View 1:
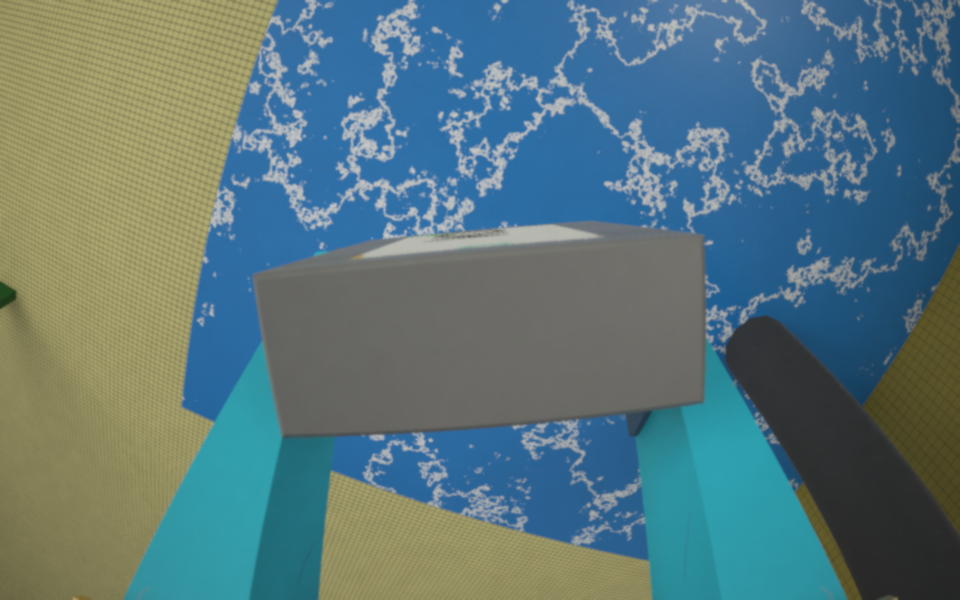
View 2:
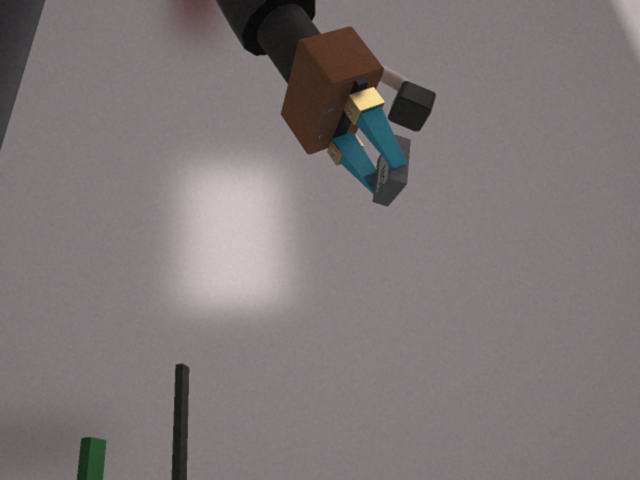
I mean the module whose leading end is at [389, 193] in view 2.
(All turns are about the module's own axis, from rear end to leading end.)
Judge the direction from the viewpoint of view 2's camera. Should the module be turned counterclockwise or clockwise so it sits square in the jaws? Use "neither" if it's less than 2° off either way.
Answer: counterclockwise

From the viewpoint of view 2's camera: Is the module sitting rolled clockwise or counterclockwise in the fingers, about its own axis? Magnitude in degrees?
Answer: 5° clockwise

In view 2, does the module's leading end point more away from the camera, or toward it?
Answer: toward
